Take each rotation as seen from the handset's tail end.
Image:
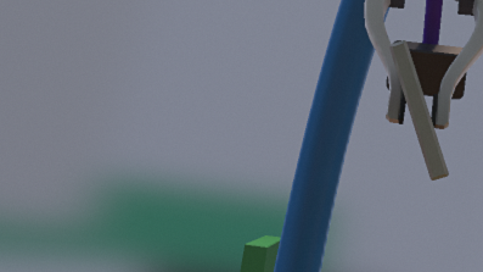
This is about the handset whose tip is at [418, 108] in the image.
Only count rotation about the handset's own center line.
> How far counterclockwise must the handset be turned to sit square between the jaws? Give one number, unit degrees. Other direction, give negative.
+24
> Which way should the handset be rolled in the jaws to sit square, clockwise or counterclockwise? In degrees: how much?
counterclockwise, 24°
